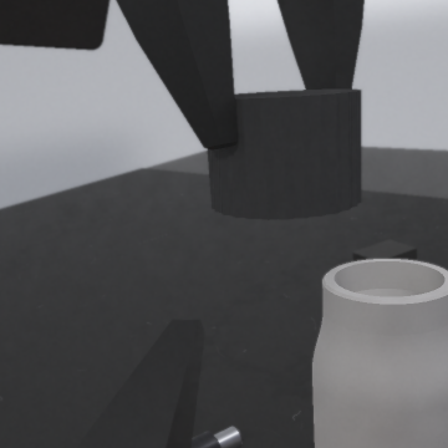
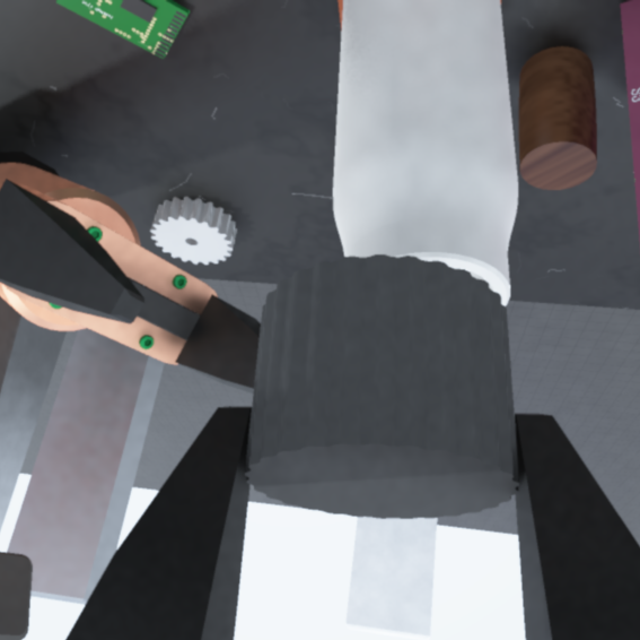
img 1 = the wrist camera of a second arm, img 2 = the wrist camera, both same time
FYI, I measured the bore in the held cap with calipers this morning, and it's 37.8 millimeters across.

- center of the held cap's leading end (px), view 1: x=286, y=201
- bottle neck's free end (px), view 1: x=388, y=277
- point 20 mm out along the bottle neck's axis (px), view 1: x=388, y=207
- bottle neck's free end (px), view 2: x=425, y=300
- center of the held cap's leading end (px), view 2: x=382, y=320
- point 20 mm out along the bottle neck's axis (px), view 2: x=427, y=382
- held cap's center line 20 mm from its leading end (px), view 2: x=380, y=426
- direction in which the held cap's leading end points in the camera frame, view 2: [0.07, -0.88, 0.46]
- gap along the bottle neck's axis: 21 mm
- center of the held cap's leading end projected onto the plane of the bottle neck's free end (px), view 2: x=383, y=226
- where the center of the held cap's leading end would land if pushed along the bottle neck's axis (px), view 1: x=289, y=269
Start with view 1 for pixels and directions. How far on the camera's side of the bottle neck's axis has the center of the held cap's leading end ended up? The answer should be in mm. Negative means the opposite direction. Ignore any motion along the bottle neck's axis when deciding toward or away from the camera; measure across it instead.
-9
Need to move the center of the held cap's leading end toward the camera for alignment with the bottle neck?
yes
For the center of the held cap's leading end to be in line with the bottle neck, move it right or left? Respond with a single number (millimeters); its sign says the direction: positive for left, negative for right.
-29
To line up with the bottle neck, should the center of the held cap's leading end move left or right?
right
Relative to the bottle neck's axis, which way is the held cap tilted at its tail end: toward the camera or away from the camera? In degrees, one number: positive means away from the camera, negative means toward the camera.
0
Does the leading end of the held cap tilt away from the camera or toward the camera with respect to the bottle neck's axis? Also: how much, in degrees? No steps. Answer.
0 degrees
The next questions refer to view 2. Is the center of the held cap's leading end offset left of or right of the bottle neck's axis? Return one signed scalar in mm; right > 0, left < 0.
-9
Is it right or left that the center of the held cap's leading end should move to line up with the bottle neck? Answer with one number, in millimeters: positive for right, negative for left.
9
